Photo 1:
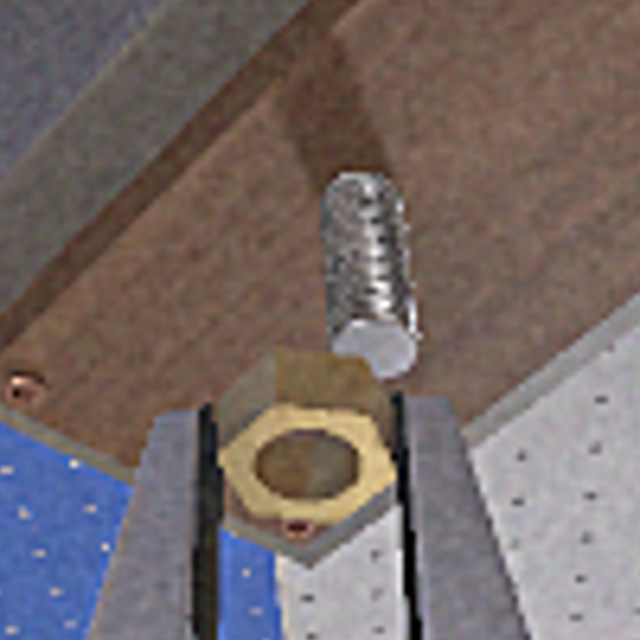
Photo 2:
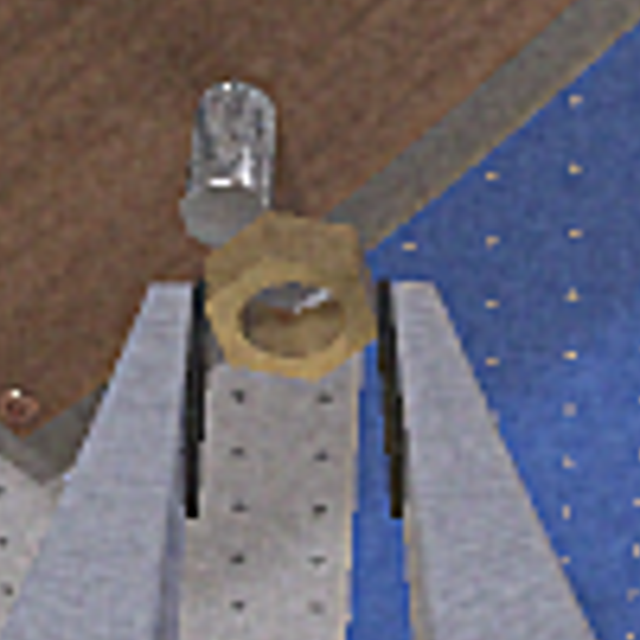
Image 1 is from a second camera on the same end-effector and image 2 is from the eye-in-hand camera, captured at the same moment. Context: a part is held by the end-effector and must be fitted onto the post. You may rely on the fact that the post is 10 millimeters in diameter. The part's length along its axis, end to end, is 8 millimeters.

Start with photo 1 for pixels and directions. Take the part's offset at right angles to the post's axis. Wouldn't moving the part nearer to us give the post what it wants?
No
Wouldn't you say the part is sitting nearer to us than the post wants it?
Yes
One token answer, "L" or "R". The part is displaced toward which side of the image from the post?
L
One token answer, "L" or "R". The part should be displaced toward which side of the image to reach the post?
R
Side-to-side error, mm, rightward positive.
-7.4 mm
